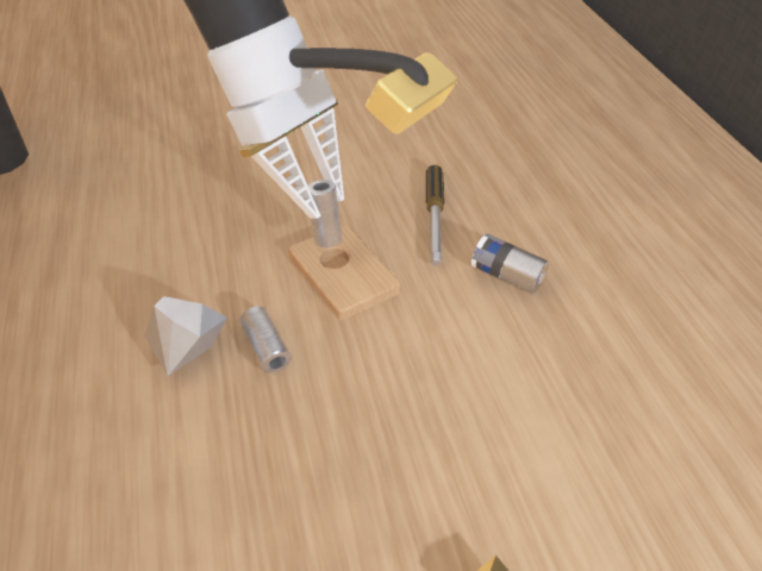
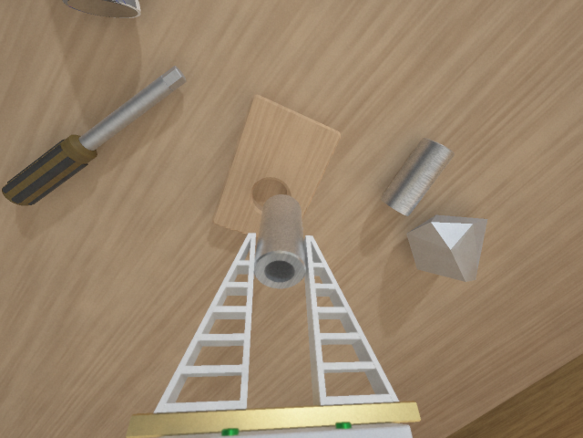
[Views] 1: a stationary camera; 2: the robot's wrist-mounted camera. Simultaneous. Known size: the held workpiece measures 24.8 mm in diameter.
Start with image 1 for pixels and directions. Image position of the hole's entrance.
(334, 257)
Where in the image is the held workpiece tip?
(328, 239)
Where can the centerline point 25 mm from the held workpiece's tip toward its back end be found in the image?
(325, 215)
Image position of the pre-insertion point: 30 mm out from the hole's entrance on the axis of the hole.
(333, 232)
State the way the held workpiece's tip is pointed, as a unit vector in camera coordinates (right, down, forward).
[0.07, 0.79, 0.60]
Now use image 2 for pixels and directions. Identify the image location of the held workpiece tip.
(281, 211)
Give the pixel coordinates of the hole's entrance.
(270, 197)
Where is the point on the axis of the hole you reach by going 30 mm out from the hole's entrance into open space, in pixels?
(271, 214)
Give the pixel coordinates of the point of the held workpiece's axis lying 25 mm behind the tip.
(280, 235)
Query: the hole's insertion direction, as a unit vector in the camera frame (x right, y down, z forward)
[-0.10, -0.42, 0.90]
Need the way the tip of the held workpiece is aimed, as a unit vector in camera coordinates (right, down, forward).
[-0.01, -0.56, 0.83]
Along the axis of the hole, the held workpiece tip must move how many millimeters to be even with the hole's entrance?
26.0 mm
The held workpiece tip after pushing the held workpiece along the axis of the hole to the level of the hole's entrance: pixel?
(279, 197)
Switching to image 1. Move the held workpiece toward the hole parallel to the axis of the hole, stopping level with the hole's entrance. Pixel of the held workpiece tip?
(329, 261)
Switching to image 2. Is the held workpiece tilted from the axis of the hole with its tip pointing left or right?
right
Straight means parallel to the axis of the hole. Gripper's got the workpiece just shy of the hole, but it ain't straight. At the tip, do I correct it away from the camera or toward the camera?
Away
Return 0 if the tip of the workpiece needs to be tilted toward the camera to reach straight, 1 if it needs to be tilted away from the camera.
1
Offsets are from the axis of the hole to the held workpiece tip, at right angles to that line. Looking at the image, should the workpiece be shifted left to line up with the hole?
Yes
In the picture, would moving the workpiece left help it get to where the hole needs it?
Yes
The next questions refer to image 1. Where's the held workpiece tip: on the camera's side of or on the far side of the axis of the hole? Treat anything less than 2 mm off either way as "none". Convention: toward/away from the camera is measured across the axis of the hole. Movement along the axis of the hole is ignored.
camera's side
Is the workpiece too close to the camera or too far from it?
Too close
